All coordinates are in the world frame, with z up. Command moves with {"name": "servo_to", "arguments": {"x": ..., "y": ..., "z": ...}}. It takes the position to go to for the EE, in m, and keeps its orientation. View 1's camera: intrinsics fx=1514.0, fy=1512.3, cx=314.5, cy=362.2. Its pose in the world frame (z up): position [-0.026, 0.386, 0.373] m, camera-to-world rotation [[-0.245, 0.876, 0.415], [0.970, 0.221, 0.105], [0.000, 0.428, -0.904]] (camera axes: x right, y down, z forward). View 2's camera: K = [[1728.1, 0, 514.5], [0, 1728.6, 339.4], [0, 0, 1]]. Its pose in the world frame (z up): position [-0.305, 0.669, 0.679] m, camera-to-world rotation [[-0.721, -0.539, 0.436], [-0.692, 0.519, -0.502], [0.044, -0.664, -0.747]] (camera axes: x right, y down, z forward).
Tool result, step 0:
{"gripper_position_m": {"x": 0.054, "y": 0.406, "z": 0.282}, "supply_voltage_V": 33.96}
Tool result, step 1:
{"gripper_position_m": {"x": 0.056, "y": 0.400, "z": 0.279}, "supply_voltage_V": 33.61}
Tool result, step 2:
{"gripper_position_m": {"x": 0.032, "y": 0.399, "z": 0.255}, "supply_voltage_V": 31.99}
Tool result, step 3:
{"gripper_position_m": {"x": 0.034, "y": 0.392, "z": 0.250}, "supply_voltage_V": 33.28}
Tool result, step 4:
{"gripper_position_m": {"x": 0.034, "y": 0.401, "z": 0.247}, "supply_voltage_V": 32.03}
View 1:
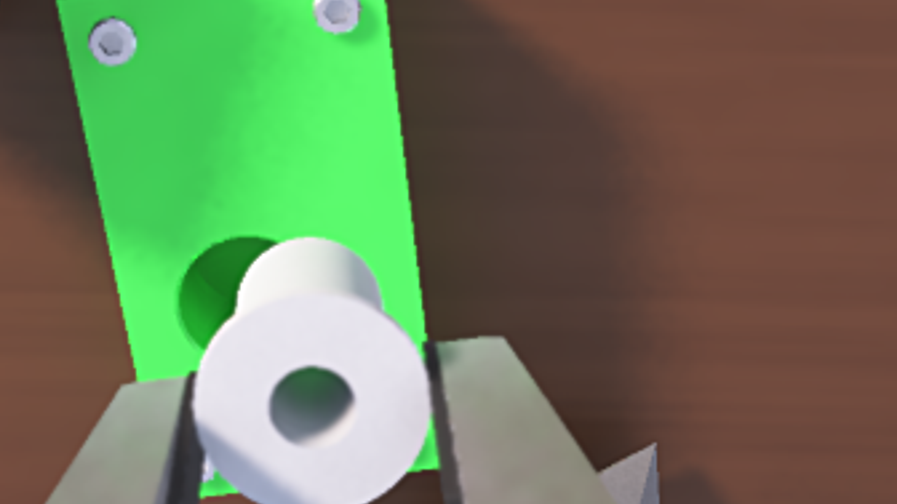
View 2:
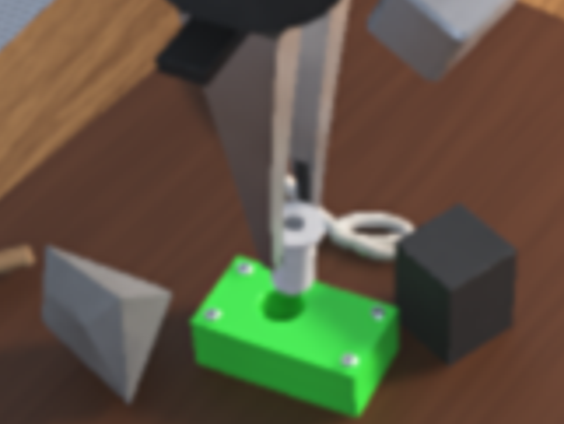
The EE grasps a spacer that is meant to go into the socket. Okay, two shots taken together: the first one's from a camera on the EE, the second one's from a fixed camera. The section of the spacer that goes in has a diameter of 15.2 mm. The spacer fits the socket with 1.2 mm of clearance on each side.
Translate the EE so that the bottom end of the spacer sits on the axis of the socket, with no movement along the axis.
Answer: {"name": "servo_to", "arguments": {"x": 0.047, "y": 0.396, "z": 0.247}}

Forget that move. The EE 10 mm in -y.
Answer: {"name": "servo_to", "arguments": {"x": 0.034, "y": 0.391, "z": 0.247}}

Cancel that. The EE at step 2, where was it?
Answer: {"x": 0.032, "y": 0.399, "z": 0.255}
